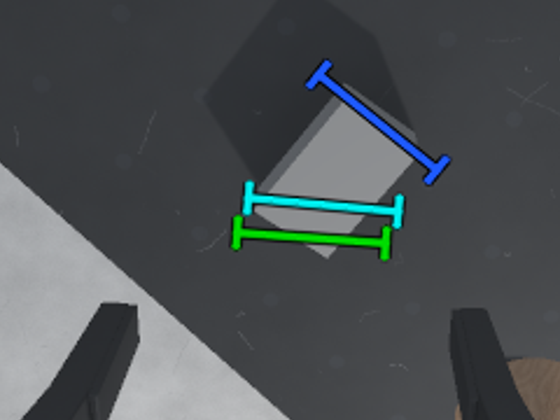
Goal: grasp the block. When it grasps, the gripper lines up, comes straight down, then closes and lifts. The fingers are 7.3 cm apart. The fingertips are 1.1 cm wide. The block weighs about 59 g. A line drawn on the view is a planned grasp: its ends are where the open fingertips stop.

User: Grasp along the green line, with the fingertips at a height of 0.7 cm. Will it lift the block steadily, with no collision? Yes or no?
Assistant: No
